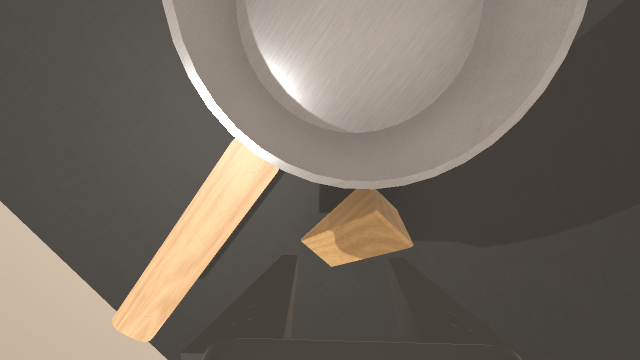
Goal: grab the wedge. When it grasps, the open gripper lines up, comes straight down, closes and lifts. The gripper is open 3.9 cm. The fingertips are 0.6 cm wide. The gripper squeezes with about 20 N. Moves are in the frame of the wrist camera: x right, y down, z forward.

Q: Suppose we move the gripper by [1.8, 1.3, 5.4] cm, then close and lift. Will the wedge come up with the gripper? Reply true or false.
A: false

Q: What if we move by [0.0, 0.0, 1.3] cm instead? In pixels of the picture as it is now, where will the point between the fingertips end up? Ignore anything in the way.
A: [340, 255]

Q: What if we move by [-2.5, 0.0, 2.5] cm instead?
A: [290, 249]

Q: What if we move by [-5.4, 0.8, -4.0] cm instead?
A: [181, 320]

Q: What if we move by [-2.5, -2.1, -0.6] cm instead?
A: [285, 215]

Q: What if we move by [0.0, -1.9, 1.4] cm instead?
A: [340, 216]

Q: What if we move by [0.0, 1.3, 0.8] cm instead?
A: [341, 285]

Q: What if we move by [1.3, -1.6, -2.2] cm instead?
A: [382, 232]
